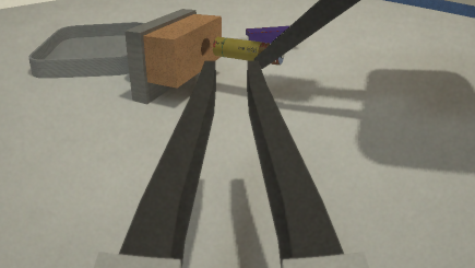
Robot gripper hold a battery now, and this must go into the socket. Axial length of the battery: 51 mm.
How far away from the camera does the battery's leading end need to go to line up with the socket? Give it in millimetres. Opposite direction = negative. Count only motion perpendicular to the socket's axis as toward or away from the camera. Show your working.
Leading end at [216, 46], socket at [205, 47]
Gap along the axis ≈ 9.7 mm
Pushed straight in, it lands at [205, 44]
Its miss has a component of 0.7 px towards the camera
Scale that way ≈ 0.61 px/mm
Offset = 0.7 / 0.61 = 1.1 mm
Answer: 1.1
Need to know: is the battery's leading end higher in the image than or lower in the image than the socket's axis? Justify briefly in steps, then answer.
Leading end at [216, 46], socket at [205, 47]
Gap along the axis ≈ 9.7 mm
Pushed straight in, it lands at [205, 44]
Its miss has a component of 2.8 px up in the image
Scale that way ≈ 1.34 px/mm
Offset = 2.8 / 1.34 = 2.1 mm
Answer: Higher
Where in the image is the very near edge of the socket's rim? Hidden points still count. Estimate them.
[201, 47]
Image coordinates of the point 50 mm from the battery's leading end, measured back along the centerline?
[281, 55]
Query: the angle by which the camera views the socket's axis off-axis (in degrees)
63°
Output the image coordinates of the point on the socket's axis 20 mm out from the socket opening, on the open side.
[230, 50]
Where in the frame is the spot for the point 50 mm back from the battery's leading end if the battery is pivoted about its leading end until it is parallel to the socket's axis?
[282, 53]
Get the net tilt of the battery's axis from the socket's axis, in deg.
2°
